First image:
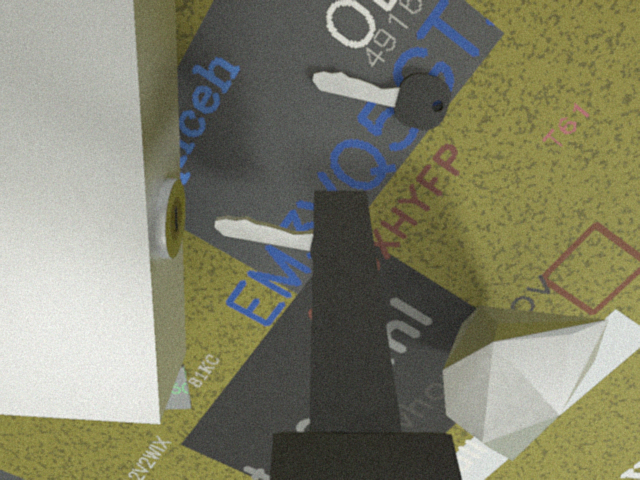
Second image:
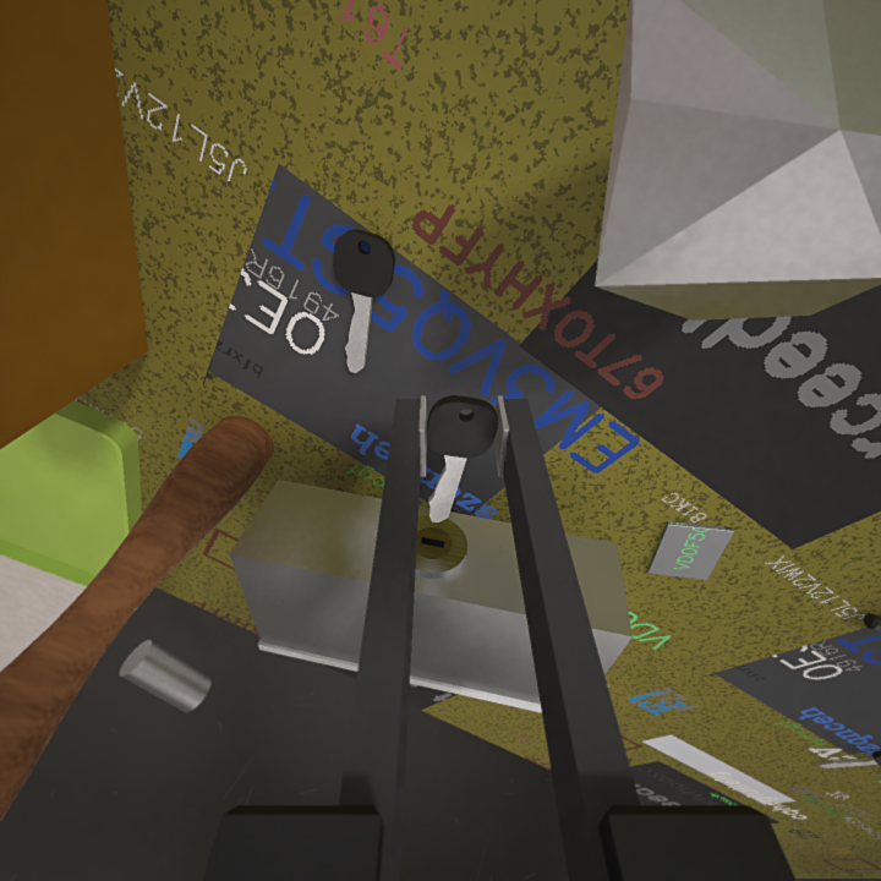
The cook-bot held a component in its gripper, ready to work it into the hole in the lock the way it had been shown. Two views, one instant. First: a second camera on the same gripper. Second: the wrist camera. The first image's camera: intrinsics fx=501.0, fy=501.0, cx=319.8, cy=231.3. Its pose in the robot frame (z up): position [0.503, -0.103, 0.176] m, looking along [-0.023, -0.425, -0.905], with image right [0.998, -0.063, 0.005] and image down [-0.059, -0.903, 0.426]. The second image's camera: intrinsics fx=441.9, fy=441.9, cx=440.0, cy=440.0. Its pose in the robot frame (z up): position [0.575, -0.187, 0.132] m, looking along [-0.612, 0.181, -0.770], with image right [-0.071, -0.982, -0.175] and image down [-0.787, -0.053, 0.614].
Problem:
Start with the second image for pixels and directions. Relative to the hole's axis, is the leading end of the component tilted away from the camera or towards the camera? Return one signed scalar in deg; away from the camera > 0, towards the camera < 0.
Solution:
0

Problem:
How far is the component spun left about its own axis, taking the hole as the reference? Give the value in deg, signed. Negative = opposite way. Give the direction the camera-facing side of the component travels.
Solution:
-10

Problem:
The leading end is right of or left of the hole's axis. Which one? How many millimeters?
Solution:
0 mm

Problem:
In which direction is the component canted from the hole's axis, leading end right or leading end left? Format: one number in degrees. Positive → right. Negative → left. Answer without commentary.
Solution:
-6

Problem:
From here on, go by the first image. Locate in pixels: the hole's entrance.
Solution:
(176, 219)

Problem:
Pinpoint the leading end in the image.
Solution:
(215, 222)

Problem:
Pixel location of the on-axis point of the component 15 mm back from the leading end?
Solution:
(265, 231)

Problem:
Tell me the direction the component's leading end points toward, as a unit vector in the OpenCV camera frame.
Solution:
[-0.98, -0.18, -0.09]

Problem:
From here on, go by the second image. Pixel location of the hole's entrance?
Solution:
(432, 542)

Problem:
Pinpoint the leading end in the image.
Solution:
(435, 519)

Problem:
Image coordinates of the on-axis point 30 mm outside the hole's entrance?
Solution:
(439, 478)

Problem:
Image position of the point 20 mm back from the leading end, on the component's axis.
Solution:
(447, 475)

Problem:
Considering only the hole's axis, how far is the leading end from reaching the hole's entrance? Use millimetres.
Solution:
12 mm

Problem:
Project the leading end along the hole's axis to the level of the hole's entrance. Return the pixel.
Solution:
(432, 542)

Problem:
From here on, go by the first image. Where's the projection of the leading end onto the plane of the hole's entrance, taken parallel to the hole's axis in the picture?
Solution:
(176, 219)

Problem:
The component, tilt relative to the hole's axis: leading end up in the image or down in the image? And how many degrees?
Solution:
6° up

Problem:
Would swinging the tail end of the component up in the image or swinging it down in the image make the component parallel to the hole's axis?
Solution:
Up
